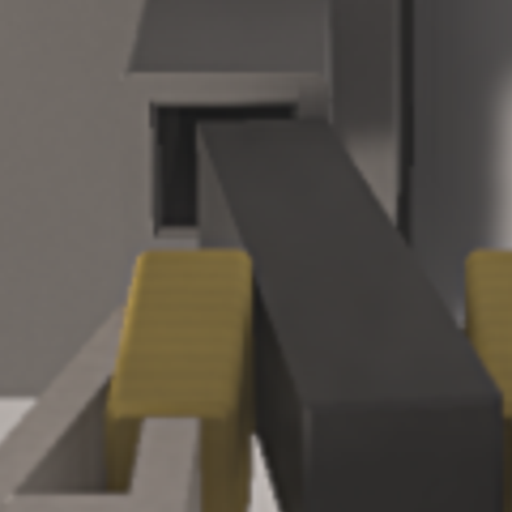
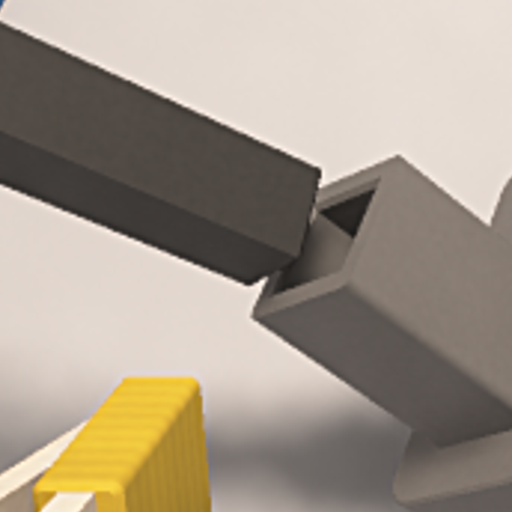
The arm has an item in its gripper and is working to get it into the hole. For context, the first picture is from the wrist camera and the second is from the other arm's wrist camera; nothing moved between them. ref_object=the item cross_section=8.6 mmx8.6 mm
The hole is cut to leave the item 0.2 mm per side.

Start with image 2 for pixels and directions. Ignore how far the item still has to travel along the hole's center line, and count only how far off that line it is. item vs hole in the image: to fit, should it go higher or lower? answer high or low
high

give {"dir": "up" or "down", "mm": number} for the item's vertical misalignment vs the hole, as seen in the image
{"dir": "down", "mm": 1.4}

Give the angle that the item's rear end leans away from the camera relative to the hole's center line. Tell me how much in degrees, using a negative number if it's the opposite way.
1.4

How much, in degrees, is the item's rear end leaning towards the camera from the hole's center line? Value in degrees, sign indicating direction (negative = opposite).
-1.4

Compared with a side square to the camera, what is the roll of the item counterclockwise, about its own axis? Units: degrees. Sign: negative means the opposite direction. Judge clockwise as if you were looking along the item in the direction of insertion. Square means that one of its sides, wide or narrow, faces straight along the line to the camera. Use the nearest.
27.8

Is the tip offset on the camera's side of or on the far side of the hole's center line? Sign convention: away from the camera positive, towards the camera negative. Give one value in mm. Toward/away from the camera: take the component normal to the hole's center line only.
2.2

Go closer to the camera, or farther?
Closer.

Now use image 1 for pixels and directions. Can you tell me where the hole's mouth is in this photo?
(225, 170)

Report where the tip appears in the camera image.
(262, 182)

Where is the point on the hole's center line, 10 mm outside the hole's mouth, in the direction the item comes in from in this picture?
(217, 227)

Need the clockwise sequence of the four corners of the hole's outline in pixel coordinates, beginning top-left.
(157, 107), (291, 107), (291, 231), (160, 231)

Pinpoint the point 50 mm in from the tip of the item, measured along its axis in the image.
(361, 403)

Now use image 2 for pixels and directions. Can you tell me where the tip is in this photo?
(288, 229)

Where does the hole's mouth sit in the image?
(325, 236)

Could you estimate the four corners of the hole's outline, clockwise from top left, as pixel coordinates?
(312, 208), (376, 182), (339, 267), (275, 291)

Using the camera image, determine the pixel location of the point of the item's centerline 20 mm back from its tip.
(68, 134)

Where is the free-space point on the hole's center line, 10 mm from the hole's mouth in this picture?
(235, 169)

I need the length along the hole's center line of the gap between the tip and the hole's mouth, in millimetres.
2.2 mm

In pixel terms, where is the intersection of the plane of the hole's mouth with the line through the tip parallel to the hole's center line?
(307, 243)

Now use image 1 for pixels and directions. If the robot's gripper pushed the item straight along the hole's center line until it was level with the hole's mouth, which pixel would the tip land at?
(263, 170)
